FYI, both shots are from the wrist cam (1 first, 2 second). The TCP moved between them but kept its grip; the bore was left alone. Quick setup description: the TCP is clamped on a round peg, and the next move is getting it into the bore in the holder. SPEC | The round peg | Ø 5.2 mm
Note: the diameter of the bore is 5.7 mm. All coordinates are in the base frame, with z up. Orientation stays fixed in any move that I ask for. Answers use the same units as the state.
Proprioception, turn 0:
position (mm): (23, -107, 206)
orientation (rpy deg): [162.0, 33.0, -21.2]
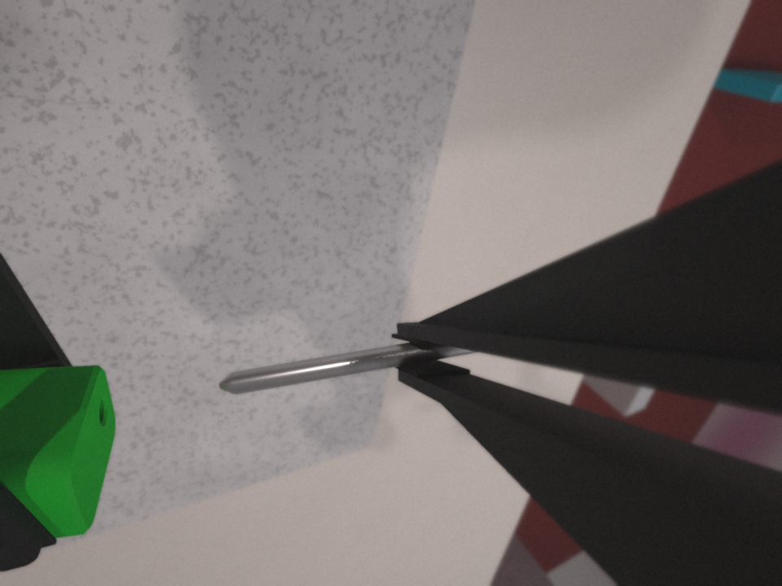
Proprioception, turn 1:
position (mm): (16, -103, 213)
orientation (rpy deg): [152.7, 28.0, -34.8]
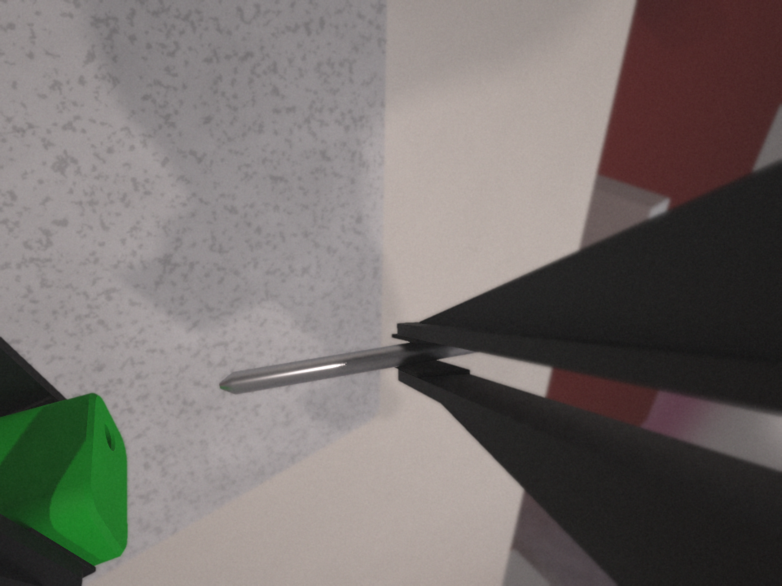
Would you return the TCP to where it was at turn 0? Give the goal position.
(23, -107, 206)
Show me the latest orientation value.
[152.7, 28.0, -34.8]
